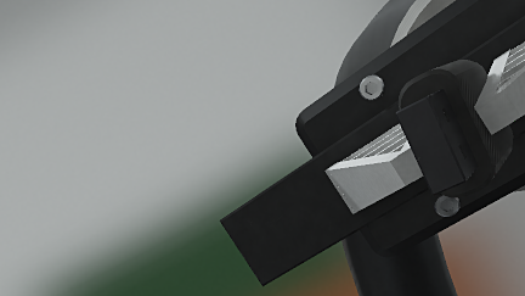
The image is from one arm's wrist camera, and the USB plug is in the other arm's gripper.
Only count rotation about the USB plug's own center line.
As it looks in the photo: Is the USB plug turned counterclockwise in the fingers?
no
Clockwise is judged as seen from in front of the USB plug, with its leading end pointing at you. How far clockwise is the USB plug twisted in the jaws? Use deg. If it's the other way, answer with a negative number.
7
